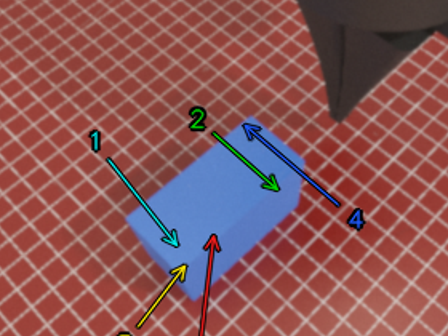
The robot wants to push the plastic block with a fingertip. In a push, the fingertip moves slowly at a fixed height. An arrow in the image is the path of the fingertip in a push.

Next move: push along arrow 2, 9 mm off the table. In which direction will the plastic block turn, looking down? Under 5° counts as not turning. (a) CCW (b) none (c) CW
c
